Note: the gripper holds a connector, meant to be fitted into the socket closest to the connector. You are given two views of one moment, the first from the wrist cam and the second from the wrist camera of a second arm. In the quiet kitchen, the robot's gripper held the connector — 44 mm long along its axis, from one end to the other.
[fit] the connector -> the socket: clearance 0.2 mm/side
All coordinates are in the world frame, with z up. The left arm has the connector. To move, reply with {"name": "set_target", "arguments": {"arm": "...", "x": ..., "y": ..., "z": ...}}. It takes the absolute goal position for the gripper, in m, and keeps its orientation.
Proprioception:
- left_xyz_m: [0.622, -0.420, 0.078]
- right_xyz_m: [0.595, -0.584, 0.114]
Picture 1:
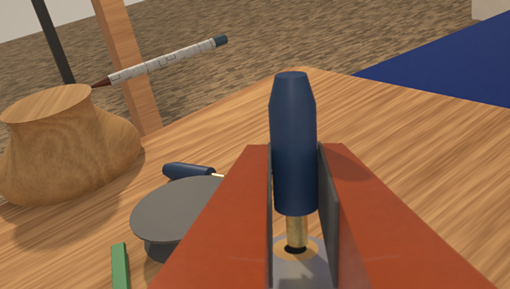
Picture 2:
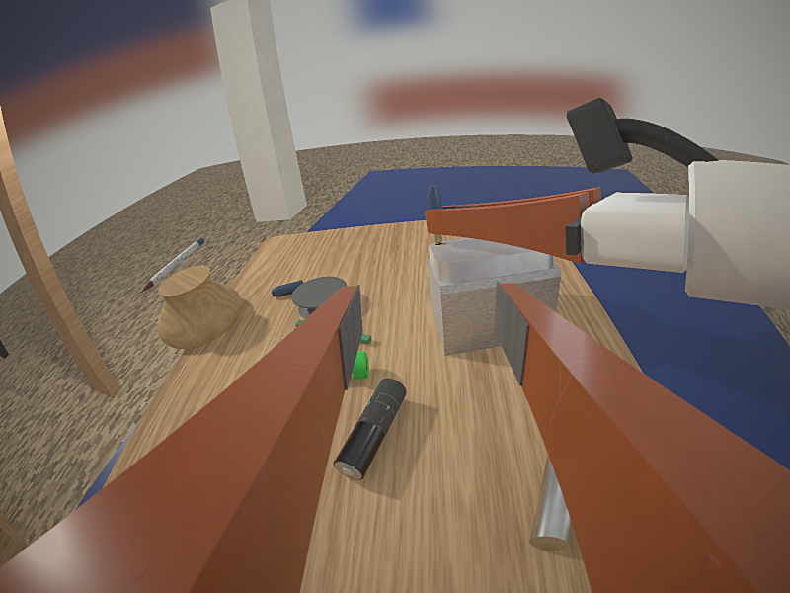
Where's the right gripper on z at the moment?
0.114
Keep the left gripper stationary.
{"name": "set_target", "arguments": {"arm": "left", "x": 0.622, "y": -0.420, "z": 0.078}}
